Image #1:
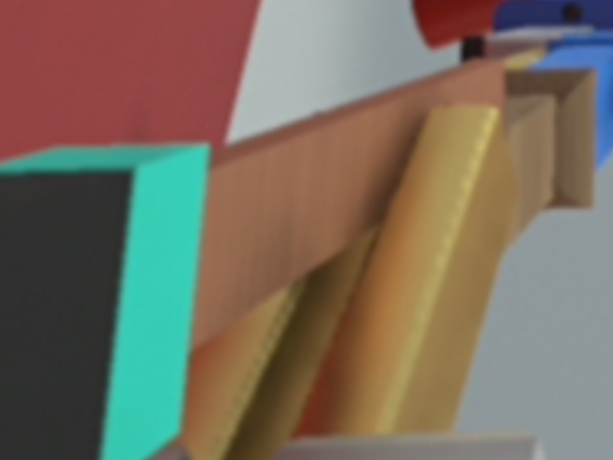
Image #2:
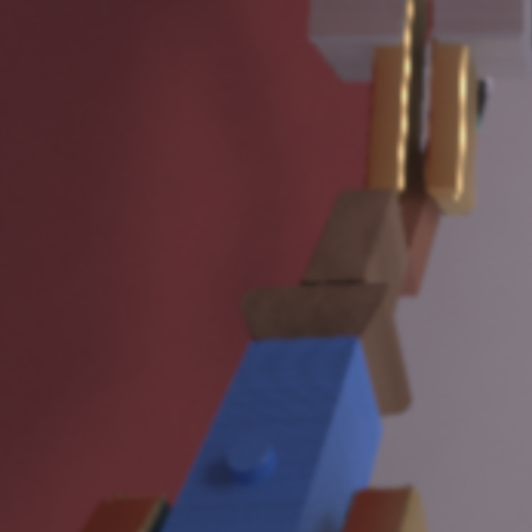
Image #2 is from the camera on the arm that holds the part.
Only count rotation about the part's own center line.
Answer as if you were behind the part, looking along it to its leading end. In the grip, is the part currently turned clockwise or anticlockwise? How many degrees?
0°
